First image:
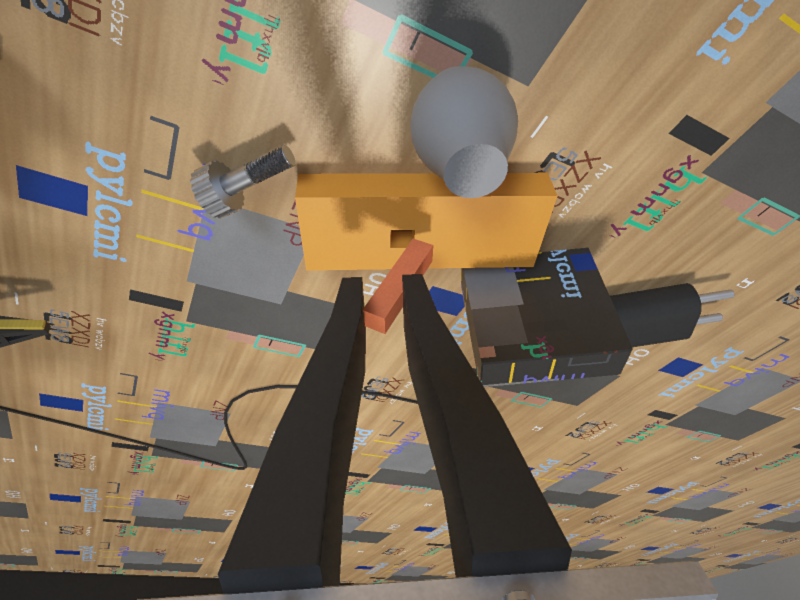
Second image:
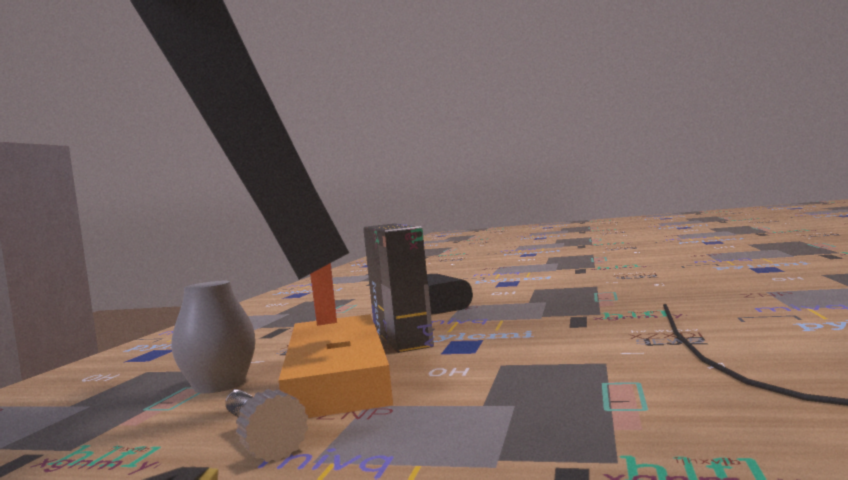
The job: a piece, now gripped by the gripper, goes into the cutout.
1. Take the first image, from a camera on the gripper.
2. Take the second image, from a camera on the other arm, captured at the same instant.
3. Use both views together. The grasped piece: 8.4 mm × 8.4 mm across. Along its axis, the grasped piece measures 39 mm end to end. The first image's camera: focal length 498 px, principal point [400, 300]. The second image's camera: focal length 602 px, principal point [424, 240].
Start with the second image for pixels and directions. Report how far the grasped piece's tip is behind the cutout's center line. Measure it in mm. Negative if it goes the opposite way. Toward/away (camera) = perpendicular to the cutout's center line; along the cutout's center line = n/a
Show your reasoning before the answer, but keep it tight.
The second image: tip at [326, 317], cutout at [338, 344]
The first image: tip at [422, 249], cutout at [402, 239]
Let g be the gap along the axis, d the offset away from the second image's camera, and s the offset to the right in the second image
s ≈ -3.9 mm
In the second image it looks 11.7 mm out along the axis: 0.97 g + 0.23 d = 11.7
In the first image it looks 7.3 mm across the axis (right is positive): 1.0 d - 0.09 s = 7.3
Solving: g = 10.4 mm, d = 6.9 mm
So: 6.9
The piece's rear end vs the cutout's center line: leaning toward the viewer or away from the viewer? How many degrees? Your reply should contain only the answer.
30 degrees toward
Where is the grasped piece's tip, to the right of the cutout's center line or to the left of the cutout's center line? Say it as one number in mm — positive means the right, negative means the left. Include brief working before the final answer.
Tip at [326, 317], cutout at [338, 344]
Gap along the axis ≈ 10.4 mm
Pushed straight in, it lands at [328, 342]
Its miss has a component of 9.5 px to the left
Scale that way ≈ 2.45 px/mm
Offset = 9.5 / 2.45 = 3.9 mm
So: -3.9
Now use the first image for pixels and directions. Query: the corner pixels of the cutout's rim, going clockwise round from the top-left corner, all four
[390, 230], [415, 230], [413, 247], [390, 248]
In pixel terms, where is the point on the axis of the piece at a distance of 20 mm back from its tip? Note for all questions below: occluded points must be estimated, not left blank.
[399, 284]
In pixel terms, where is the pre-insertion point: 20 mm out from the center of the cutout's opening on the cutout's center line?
[405, 275]
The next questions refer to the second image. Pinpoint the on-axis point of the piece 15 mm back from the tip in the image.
[322, 289]
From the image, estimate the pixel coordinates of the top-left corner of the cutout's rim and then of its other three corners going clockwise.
[327, 343], [350, 340], [350, 346], [326, 349]
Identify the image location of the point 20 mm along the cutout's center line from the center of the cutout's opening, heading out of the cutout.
[333, 296]
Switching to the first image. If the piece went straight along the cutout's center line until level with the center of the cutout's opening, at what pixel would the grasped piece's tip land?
[420, 231]
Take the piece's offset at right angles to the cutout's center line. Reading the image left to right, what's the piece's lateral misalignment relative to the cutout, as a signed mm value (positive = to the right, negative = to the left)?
+7.4 mm
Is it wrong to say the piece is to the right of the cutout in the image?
No
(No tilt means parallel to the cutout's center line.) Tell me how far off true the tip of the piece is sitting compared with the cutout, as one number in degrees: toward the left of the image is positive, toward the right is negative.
-29°
